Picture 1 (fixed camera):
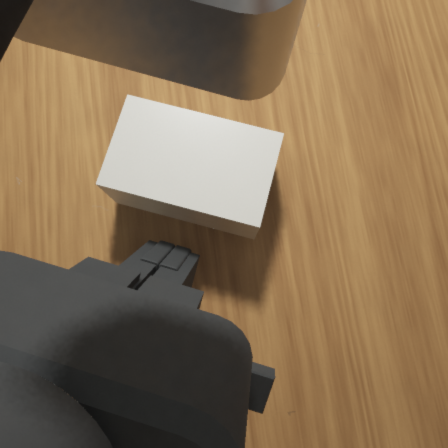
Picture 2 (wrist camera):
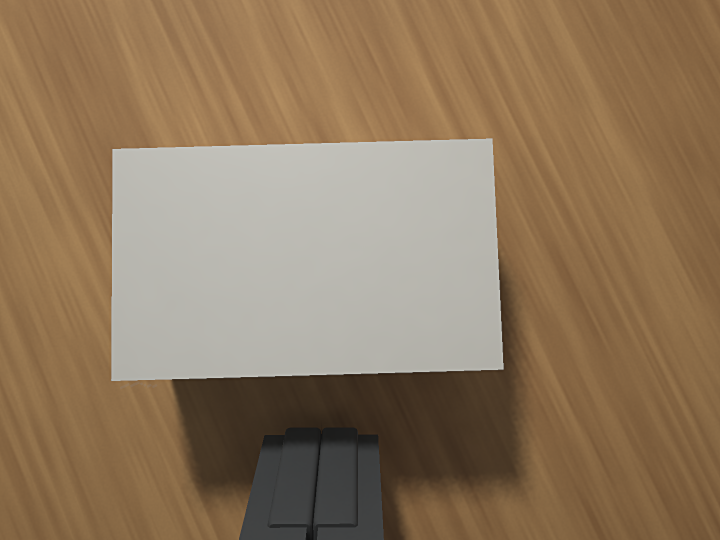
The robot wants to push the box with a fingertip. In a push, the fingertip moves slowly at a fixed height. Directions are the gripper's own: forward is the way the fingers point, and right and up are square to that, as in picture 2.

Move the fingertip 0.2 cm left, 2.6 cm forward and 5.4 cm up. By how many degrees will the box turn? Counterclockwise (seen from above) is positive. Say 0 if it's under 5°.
0
